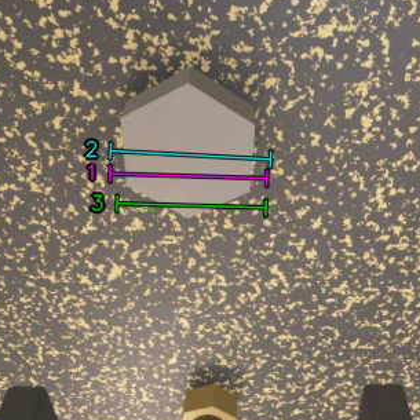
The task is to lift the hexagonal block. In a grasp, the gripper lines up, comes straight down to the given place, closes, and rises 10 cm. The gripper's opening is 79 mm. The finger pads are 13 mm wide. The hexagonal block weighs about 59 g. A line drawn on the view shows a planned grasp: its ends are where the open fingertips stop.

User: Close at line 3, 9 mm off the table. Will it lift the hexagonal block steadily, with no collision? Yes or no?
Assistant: No
